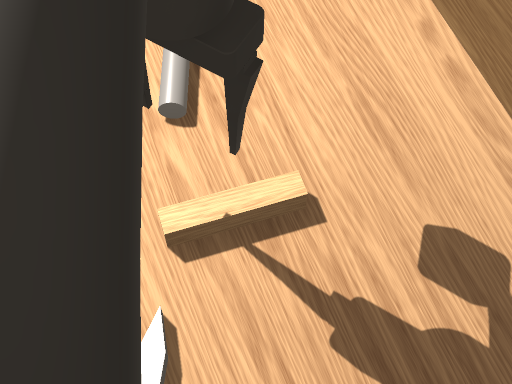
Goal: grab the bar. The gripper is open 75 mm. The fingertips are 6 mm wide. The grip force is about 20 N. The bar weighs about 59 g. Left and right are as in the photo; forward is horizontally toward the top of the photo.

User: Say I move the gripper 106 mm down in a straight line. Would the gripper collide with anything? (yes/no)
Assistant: yes
